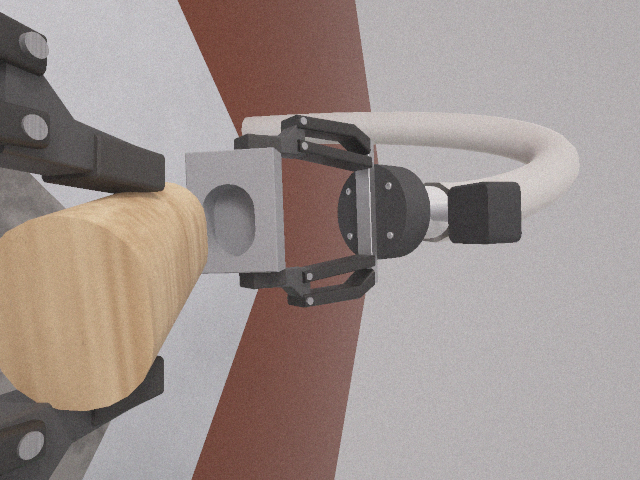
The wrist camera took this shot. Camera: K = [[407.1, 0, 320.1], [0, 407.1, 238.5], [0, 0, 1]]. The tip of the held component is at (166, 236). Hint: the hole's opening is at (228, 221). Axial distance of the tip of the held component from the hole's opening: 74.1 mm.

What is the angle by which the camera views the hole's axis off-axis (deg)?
20

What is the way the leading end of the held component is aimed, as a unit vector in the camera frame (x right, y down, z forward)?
[-0.12, -0.22, 0.97]

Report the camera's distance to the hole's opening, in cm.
22.4 cm

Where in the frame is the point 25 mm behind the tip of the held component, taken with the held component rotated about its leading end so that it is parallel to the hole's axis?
(124, 238)

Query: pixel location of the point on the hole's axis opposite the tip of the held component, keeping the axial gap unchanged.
(157, 217)

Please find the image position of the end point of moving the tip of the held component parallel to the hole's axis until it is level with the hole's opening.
(234, 233)

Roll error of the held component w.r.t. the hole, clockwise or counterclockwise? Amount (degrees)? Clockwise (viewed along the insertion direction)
2° clockwise

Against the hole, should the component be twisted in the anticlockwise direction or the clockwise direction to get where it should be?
anticlockwise

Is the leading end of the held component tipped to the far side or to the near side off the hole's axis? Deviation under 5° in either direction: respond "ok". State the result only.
Far side

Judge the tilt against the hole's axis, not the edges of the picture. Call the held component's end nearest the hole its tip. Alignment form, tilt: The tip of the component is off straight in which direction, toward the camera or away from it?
The tip is off straight by 14° away from the camera.

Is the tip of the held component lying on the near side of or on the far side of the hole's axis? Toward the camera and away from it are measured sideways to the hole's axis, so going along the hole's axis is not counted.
Near side

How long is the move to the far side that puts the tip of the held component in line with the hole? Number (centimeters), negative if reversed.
0.33

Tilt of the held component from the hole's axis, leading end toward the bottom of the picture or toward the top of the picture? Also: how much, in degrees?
11° up

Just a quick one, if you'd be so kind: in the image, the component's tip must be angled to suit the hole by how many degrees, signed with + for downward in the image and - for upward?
+11°
